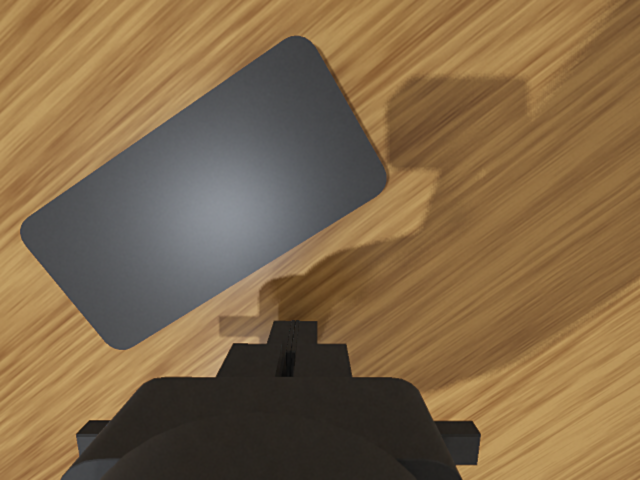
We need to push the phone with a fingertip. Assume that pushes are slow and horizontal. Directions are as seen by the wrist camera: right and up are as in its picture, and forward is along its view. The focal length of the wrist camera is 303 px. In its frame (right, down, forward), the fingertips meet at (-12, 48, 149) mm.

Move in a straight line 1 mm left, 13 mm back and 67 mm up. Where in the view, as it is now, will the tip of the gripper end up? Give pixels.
(290, 195)

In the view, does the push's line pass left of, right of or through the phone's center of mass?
Right of it

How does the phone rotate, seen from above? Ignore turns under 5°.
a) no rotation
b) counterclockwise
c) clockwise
b

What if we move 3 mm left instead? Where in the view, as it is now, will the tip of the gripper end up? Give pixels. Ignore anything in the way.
(289, 336)
